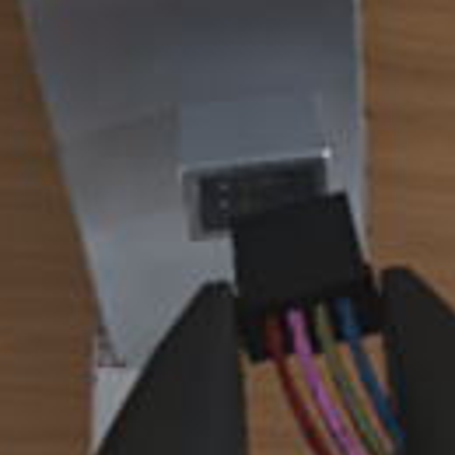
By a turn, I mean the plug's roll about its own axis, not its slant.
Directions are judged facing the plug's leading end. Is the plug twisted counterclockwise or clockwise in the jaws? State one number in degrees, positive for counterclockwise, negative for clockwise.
-9.4

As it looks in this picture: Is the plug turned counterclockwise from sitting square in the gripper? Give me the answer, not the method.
Yes

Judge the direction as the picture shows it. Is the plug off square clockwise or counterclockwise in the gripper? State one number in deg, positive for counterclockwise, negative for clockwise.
9.4
